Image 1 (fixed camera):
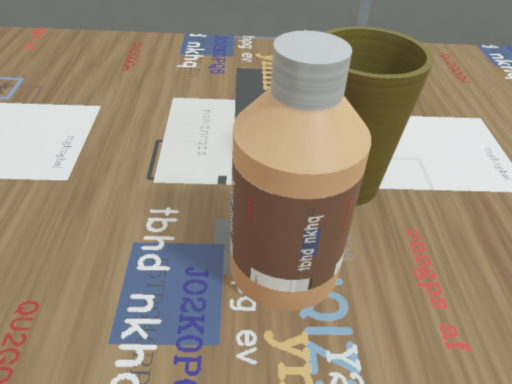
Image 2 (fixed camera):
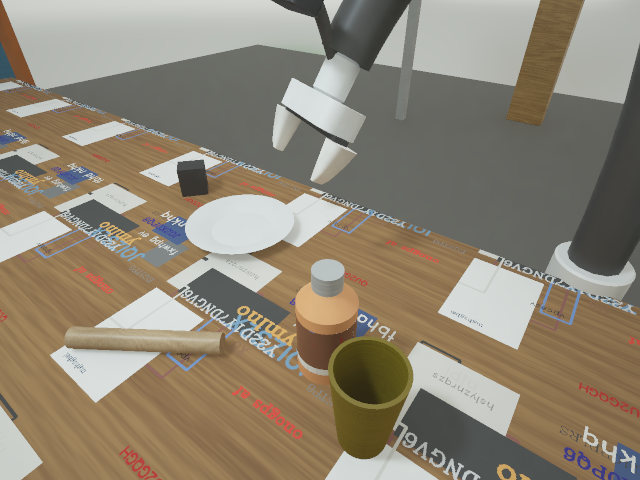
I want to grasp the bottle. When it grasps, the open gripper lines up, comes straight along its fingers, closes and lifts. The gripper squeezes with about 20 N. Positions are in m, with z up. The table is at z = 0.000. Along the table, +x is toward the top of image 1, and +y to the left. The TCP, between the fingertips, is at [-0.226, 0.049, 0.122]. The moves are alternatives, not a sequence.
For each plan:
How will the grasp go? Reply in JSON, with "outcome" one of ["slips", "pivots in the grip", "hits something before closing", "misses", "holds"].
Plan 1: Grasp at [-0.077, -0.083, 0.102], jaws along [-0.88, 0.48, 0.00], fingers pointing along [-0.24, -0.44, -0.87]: {"outcome": "holds"}
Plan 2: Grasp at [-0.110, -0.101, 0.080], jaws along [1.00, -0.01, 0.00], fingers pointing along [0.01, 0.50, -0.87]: {"outcome": "hits something before closing"}
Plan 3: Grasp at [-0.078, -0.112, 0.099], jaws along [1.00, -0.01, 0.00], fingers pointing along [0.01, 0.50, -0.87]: {"outcome": "misses"}
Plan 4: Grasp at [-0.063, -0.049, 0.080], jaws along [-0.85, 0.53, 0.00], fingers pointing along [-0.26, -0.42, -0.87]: {"outcome": "misses"}
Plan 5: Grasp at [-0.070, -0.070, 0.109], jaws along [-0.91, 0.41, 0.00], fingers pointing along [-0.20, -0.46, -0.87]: {"outcome": "slips"}
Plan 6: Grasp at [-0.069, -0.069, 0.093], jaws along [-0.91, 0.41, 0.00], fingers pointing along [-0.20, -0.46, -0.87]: {"outcome": "slips"}
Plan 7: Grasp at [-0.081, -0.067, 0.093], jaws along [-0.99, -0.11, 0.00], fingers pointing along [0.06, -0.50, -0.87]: {"outcome": "slips"}
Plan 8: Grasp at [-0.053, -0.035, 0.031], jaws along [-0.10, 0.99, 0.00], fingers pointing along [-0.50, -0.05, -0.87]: {"outcome": "hits something before closing"}
